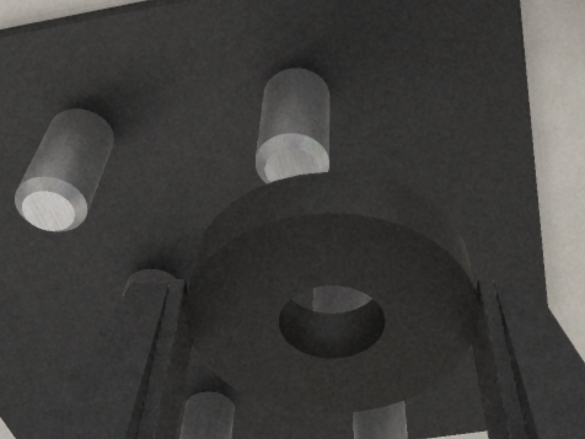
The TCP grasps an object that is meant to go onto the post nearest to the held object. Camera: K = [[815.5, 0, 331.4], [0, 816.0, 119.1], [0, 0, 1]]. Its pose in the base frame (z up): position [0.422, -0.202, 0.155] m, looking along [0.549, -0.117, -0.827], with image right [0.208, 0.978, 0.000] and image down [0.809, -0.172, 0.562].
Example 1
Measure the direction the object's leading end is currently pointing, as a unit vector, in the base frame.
[-0.01, 0.00, -1.00]

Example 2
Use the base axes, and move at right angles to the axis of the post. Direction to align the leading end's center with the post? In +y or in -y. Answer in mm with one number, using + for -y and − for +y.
7.9

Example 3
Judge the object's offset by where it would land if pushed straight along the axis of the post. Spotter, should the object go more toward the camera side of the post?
No

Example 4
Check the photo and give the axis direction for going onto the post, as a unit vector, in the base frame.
[0.00, 0.00, -1.00]

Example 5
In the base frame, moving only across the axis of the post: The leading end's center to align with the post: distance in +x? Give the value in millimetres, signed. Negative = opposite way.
0.4

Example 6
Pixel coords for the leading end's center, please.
(331, 278)

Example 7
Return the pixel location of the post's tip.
(291, 170)

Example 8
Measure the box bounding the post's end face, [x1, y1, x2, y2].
[265, 148, 318, 191]

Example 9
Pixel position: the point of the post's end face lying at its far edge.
(291, 191)

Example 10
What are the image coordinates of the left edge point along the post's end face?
(264, 169)

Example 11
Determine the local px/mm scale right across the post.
5.2

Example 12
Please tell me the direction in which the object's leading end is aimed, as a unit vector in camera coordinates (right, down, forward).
[0.00, -0.57, 0.82]

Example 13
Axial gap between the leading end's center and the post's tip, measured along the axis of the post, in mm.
30.7 mm

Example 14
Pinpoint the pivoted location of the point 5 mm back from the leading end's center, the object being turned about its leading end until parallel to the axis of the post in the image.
(331, 302)

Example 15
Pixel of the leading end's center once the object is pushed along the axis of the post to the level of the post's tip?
(331, 161)
